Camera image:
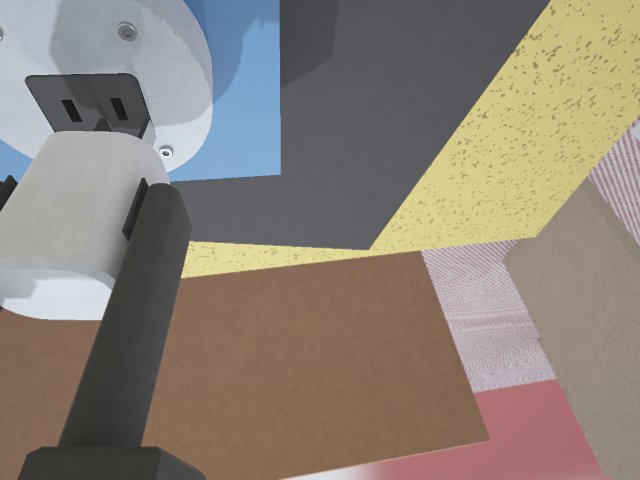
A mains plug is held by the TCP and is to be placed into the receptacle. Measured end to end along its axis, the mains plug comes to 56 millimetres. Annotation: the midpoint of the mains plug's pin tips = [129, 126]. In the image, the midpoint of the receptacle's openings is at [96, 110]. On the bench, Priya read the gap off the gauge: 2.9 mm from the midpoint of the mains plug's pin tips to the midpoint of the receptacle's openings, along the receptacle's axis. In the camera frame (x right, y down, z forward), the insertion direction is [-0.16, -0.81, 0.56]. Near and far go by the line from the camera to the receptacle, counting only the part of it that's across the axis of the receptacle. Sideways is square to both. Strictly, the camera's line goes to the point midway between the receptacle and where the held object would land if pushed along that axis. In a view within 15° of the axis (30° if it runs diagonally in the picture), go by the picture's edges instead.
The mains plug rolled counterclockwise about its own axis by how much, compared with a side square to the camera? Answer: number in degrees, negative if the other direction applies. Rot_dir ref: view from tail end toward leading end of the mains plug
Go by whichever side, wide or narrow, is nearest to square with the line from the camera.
36
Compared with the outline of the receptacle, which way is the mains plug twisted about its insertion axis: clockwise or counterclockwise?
It's twisted counterclockwise.
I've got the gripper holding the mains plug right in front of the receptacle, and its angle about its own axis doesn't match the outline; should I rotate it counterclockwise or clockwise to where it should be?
Rotate it 2° clockwise.
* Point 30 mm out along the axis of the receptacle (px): [76, 187]
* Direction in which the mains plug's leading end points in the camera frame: [-0.01, -0.80, 0.60]
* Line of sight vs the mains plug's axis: 44°
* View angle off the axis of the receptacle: 40°
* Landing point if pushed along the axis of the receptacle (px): [130, 120]
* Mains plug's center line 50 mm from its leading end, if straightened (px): [104, 272]
